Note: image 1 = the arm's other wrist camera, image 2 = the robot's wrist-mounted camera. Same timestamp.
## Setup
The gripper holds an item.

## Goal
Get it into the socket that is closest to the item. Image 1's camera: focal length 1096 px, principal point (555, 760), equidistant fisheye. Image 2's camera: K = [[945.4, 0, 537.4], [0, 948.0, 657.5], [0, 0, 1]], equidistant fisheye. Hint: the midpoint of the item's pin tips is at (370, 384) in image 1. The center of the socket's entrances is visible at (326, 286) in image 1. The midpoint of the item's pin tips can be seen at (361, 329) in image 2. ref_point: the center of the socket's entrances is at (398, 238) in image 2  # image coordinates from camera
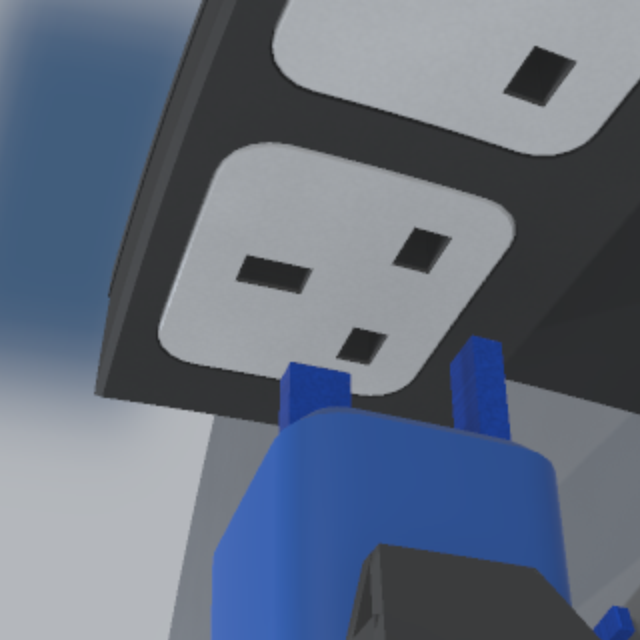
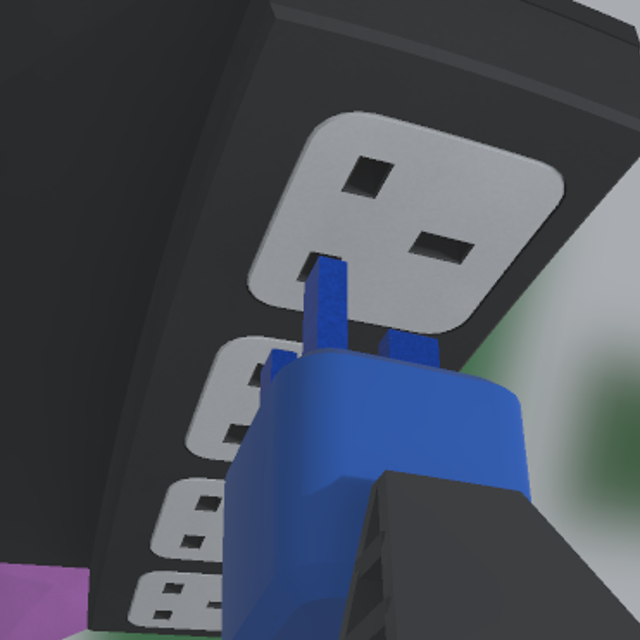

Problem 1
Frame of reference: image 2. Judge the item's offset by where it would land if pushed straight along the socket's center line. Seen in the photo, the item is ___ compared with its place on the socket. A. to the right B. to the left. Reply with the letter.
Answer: B

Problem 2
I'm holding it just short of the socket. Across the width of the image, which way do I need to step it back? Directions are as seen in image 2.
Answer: To the right.

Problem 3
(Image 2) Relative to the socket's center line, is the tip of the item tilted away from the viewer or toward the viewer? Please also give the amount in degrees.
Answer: 0°

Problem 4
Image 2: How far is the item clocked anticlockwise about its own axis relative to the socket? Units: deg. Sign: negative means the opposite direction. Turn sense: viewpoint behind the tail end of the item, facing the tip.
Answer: -1
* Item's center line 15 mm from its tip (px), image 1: (373, 482)
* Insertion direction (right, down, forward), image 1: [-0.09, -0.95, 0.29]
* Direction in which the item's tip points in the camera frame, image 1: [-0.10, -0.95, 0.29]
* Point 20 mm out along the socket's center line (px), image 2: (403, 337)
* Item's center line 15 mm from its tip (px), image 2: (363, 414)
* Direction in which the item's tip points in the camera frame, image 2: [-0.10, -0.95, 0.29]
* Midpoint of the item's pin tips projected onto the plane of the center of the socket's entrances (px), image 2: (359, 241)
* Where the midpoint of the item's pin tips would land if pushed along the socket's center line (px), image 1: (370, 283)
